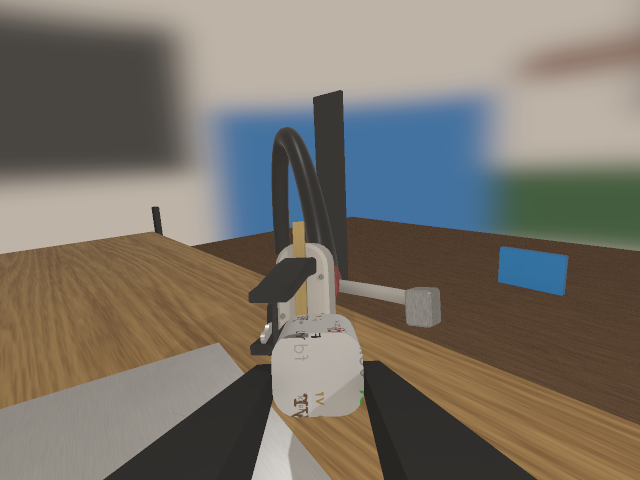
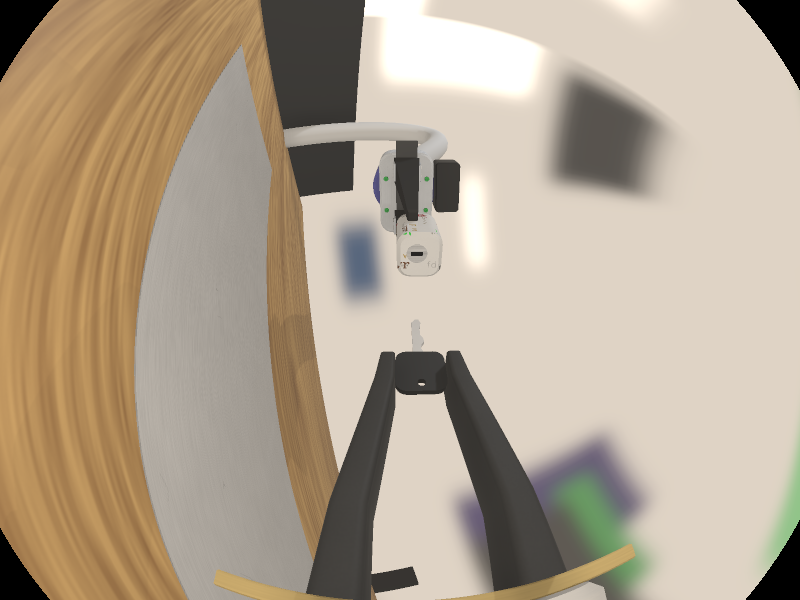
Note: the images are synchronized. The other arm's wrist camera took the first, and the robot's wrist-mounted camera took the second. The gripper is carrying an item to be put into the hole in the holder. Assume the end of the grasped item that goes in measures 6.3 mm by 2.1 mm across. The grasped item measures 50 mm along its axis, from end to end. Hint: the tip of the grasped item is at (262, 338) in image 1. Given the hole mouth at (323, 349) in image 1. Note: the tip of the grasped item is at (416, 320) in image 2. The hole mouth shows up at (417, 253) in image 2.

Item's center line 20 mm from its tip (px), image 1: (268, 329)
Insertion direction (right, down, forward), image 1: [-0.02, -0.02, -1.00]
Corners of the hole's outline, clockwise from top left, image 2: (411, 251), (422, 251), (422, 255), (411, 255)
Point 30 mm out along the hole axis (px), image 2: (420, 281)
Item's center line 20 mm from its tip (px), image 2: (418, 345)
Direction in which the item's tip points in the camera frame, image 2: [-0.01, -0.61, 0.79]
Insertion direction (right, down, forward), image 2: [-0.01, -0.61, 0.79]
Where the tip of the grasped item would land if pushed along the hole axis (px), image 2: (414, 295)
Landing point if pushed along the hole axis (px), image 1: (252, 353)

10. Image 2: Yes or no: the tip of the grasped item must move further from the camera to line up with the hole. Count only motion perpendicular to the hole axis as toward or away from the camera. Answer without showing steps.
No

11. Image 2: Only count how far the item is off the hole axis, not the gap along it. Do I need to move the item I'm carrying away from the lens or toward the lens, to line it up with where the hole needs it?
I need to move it toward the lens.

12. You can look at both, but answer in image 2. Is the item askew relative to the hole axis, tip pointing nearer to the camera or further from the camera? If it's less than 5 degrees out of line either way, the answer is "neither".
neither

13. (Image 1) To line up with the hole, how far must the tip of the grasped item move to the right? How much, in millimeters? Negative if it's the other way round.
27.9
